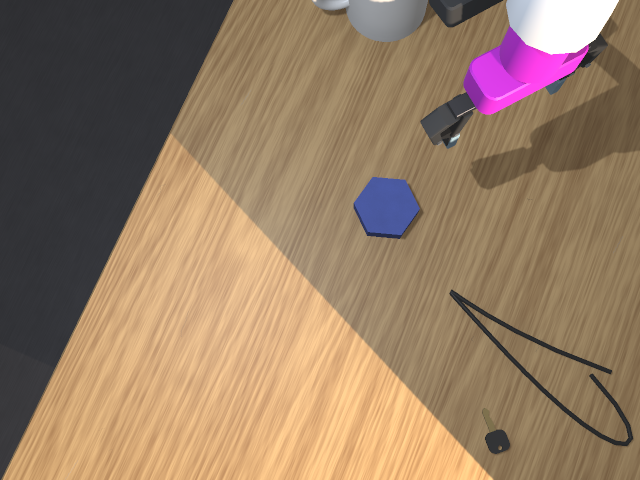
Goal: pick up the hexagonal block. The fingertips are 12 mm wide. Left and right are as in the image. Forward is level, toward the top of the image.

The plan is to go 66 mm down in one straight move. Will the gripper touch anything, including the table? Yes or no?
No
